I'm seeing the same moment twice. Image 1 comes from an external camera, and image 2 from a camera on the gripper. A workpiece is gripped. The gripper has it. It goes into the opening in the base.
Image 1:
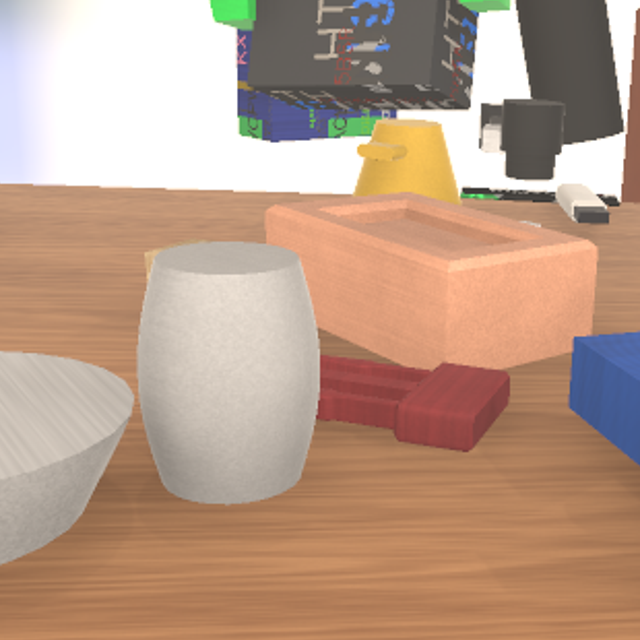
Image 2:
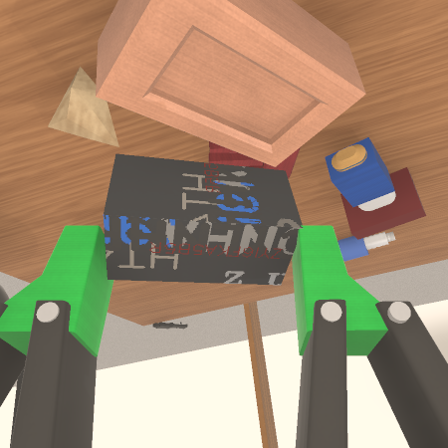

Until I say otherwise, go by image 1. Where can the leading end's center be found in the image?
(359, 98)
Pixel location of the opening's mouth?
(426, 222)
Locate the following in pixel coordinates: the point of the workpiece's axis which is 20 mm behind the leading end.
(367, 17)
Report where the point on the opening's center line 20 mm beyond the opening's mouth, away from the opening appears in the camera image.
(429, 143)
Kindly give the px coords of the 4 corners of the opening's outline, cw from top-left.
(326, 209), (406, 201), (533, 236), (451, 248)
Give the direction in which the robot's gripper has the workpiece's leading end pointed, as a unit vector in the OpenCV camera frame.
[-0.09, 1.00, -0.03]
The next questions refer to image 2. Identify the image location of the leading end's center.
(200, 194)
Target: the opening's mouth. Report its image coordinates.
(240, 102)
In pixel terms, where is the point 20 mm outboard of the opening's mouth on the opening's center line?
(248, 150)
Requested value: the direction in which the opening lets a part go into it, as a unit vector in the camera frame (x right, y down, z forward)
[-0.14, -0.89, 0.44]
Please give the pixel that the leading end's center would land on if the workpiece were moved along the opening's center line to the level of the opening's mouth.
(192, 118)
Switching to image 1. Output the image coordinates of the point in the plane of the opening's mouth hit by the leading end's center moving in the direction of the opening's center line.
(358, 221)
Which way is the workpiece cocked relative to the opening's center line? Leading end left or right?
Left
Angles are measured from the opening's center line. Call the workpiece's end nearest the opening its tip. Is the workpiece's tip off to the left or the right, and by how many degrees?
The left, 4°
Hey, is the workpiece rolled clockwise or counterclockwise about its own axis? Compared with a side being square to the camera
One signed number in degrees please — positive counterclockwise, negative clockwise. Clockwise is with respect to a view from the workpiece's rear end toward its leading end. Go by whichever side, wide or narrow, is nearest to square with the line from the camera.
-30
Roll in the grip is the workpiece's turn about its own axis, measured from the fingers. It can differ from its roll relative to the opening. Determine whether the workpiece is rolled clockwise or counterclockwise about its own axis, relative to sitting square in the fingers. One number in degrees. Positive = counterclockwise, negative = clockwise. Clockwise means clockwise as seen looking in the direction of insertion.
-11
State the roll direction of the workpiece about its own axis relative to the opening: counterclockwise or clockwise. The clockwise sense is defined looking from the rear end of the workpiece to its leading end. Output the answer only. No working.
Counterclockwise
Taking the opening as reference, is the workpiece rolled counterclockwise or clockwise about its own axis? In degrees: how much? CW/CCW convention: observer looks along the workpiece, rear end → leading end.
Counterclockwise, 25°
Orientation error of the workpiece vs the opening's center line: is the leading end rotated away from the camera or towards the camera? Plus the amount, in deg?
Towards, 19°
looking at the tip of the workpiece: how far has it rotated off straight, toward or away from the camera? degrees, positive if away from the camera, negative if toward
-19°
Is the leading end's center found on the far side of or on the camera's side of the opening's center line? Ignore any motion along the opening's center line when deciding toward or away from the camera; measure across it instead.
Camera's side
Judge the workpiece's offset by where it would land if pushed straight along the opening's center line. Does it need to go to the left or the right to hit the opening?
right
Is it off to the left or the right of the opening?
left
